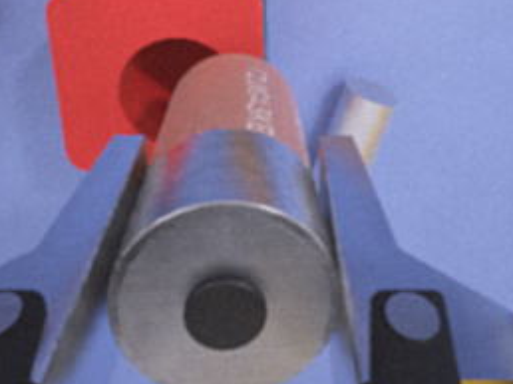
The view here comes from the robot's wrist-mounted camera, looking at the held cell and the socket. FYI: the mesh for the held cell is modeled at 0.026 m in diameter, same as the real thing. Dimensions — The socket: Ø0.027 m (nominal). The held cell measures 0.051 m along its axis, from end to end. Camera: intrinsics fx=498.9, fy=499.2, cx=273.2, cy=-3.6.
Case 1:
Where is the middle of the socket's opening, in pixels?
(178, 94)
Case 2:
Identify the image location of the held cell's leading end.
(233, 112)
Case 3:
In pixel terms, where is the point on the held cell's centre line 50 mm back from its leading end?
(225, 308)
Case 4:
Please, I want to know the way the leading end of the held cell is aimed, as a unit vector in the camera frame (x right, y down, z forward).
[-0.06, -0.21, 0.98]
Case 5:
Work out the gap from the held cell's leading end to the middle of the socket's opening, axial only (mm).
8.7 mm
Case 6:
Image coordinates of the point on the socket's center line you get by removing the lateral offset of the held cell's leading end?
(172, 112)
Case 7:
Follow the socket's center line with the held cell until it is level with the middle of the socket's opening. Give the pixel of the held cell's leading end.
(235, 93)
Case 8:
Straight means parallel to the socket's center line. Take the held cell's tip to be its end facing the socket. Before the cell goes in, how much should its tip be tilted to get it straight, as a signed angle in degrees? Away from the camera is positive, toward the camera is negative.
-3.5°
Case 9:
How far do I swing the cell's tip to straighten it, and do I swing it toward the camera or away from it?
3.5°, toward the camera
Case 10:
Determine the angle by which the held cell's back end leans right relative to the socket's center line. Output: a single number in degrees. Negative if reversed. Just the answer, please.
1.1
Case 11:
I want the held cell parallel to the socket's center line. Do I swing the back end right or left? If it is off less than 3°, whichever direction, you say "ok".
ok
